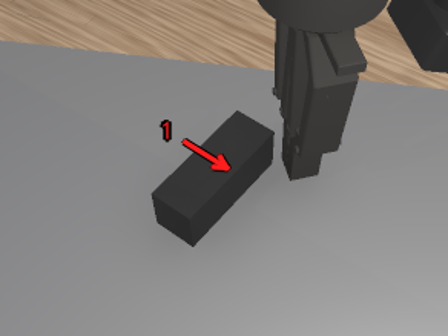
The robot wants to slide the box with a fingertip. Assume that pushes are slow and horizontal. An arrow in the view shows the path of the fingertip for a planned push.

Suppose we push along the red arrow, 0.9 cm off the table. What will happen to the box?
It slides, and turns clockwise by about 30° (seen from above).
